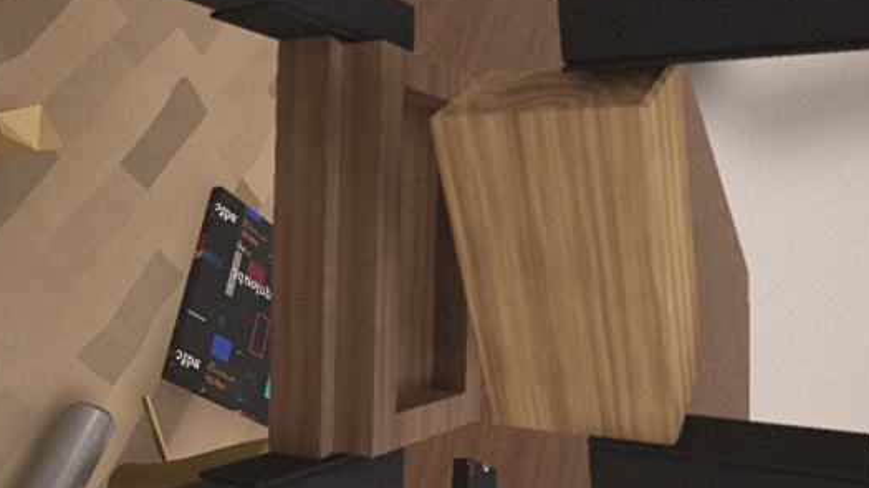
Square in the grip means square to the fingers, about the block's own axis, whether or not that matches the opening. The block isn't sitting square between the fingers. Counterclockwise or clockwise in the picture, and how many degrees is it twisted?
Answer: Counterclockwise, 11°
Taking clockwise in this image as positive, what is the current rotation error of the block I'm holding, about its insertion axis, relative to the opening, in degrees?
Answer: -28°
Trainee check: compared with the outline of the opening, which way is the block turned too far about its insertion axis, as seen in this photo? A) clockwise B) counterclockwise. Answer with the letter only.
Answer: B
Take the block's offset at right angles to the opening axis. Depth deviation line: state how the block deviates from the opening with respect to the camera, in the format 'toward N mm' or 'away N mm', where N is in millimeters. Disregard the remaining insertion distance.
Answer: toward 10.3 mm
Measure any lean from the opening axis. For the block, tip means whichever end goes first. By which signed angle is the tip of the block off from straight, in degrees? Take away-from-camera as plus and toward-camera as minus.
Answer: -2°
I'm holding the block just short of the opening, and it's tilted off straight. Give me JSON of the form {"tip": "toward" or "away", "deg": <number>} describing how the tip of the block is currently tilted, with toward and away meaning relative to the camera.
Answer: {"tip": "toward", "deg": 2}
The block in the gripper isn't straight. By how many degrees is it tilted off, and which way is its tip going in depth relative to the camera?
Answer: 2°, tip toward the camera
